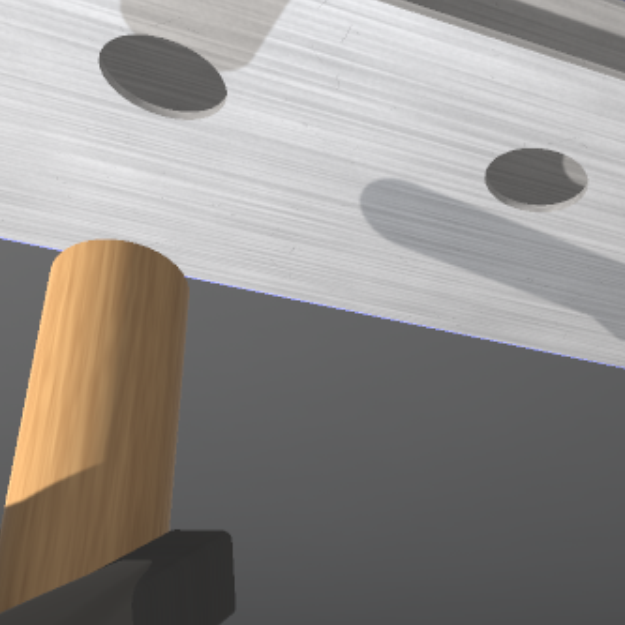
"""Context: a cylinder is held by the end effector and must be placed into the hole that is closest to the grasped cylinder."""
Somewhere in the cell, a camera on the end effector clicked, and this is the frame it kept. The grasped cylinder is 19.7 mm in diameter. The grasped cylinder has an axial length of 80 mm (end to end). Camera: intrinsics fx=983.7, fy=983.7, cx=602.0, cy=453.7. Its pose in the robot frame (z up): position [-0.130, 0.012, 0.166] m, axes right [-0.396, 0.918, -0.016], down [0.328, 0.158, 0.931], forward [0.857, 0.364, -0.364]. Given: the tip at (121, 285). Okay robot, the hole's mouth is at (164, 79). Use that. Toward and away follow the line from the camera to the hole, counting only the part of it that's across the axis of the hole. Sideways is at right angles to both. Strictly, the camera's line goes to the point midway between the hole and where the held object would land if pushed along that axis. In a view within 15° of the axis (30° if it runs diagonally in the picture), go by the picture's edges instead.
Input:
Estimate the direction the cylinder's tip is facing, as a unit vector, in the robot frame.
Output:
[0.26, -0.08, -0.96]
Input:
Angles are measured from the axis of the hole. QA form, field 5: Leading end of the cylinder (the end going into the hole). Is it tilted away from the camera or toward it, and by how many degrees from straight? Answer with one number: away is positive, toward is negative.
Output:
16°
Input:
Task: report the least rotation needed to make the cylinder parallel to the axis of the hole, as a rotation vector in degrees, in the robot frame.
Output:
[5, 15, 0]
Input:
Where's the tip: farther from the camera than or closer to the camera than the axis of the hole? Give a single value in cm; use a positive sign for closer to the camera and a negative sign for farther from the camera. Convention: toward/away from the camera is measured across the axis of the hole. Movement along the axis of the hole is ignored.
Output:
-0.1
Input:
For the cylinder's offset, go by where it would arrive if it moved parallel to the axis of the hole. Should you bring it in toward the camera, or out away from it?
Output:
In toward the camera
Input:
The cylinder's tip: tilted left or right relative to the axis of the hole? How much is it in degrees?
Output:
Left, 3 degrees
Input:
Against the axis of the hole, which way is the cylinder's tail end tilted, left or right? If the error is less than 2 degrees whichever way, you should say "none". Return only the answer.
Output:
Right
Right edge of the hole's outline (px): (225, 100)
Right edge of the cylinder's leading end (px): (188, 299)
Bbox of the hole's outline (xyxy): [99, 34, 226, 119]
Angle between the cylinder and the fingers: 48 degrees
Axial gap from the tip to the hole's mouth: 4.0 cm
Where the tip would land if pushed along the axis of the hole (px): (166, 84)
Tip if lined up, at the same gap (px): (118, 282)
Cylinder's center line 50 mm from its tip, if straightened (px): (51, 600)
